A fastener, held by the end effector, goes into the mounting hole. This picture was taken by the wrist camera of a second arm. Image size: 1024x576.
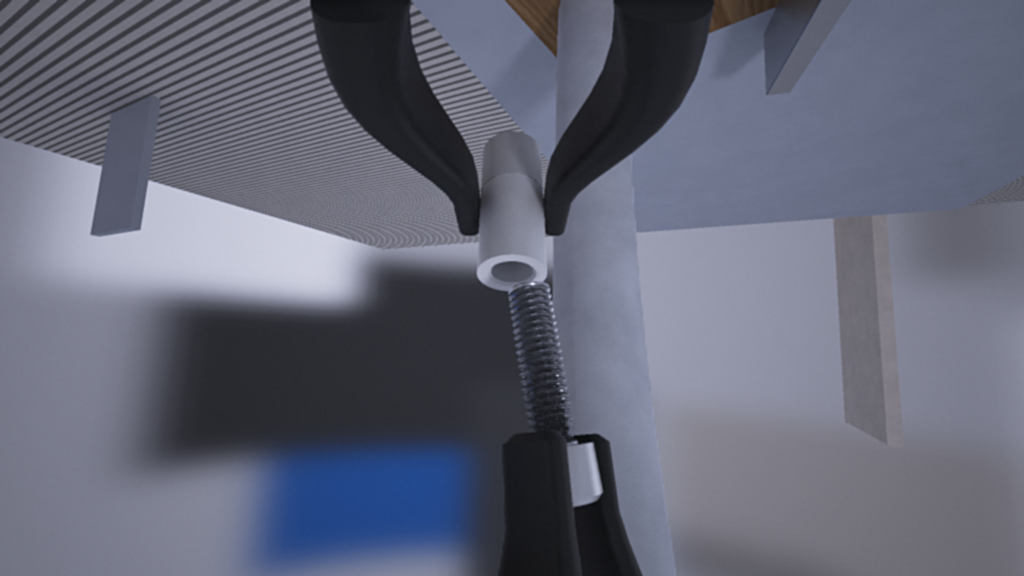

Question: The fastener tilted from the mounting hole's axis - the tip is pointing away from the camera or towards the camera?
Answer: Towards
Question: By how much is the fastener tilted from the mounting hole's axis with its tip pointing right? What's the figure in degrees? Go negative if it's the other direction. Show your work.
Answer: Tip at (528, 289)
30 mm back along its center line: (546, 399)
If it were straight, that would be at (531, 397)
The difference has a component of 16.0 px right
At about 4.07 px/mm, that's 16.0 / 4.07 = 3.9 mm
Its tail end leans asin(3.9 / 30) = 7° that way, so its tip points left
=> -7
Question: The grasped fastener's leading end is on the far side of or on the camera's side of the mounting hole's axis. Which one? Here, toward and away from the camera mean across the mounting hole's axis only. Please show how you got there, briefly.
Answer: Tip at (528, 289), mounting hole at (512, 274)
Gap along the axis ≈ 6.5 mm
Pushed straight in, it lands at (528, 269)
Its miss has a component of 4.7 px towards the camera
Scale that way ≈ 1.81 px/mm
Offset = 4.7 / 1.81 = 2.6 mm
=> Camera's side
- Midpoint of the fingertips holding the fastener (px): (559, 434)
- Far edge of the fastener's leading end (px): (527, 296)
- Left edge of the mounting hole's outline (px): (490, 274)
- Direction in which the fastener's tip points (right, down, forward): [-0.13, -0.92, 0.37]
